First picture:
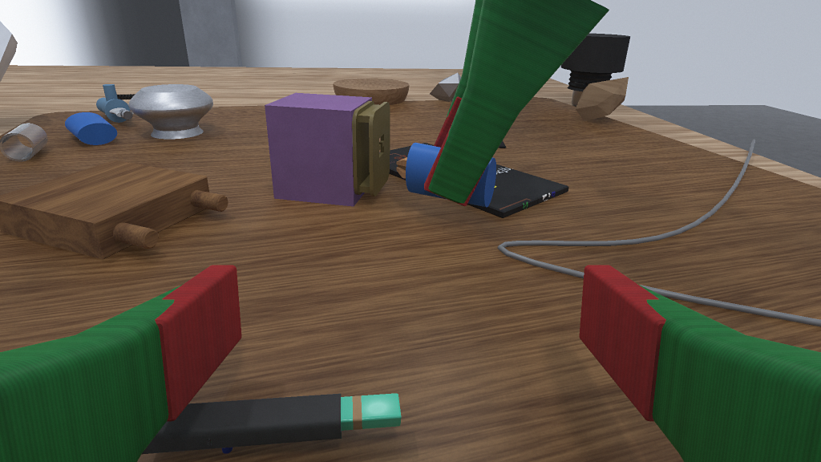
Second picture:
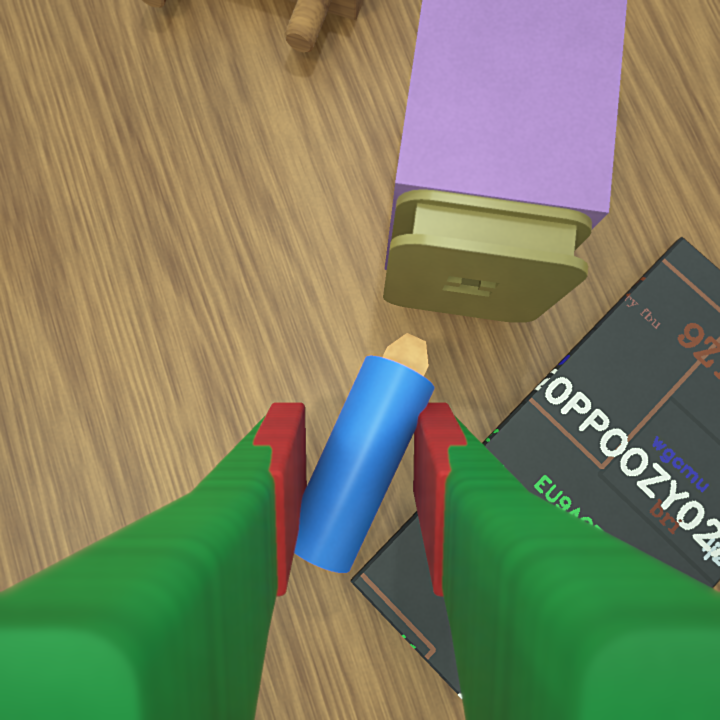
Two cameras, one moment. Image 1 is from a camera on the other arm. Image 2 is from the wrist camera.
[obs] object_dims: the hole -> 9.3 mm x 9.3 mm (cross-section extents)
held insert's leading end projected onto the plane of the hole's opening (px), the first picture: (377, 163)
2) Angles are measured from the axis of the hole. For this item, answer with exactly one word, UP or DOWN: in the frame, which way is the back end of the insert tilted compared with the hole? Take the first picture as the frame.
DOWN
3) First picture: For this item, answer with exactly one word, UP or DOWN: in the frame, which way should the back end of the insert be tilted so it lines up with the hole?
UP
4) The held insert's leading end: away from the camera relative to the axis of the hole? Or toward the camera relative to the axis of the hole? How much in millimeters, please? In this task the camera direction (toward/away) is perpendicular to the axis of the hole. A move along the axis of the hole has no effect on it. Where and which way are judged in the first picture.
6 mm toward
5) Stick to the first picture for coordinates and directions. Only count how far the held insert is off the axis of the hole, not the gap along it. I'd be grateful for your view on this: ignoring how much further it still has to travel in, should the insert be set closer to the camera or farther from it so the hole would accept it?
farther
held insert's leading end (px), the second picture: (415, 339)
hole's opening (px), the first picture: (381, 145)
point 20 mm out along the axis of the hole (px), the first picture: (422, 148)
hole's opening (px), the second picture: (469, 286)
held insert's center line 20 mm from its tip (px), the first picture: (437, 172)
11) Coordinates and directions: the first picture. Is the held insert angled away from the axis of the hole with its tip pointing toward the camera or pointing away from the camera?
away
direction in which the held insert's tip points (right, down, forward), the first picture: [-0.88, -0.23, 0.41]
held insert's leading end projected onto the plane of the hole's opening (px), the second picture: (422, 289)
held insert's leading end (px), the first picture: (398, 164)
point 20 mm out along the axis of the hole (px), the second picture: (457, 389)
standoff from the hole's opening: 10 mm
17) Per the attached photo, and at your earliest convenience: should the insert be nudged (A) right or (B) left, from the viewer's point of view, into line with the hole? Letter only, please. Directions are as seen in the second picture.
A
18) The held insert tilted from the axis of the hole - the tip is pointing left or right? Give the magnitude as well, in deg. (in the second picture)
17° right
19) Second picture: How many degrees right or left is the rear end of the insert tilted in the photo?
17° left.
